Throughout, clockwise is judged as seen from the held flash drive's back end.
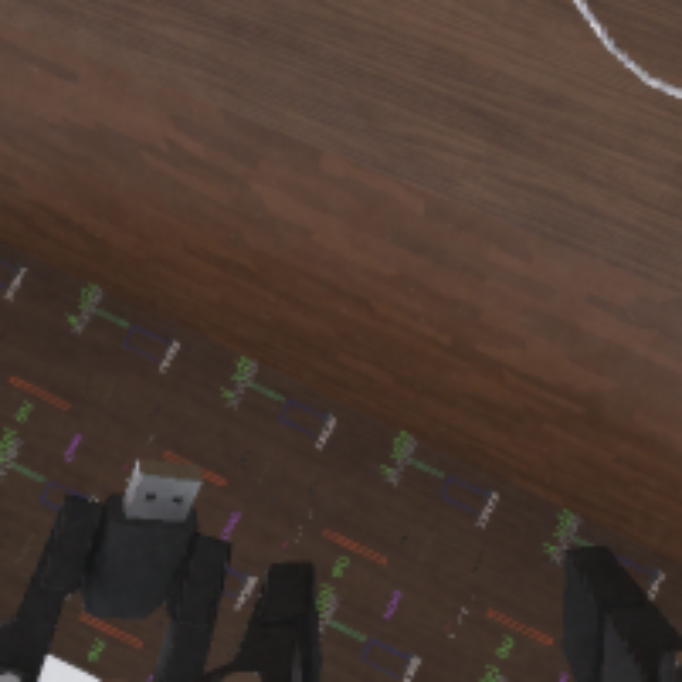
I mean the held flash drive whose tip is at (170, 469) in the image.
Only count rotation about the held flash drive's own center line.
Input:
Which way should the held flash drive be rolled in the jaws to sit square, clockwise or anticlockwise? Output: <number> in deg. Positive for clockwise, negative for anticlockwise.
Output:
-17
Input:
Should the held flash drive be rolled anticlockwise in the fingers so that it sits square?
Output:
yes
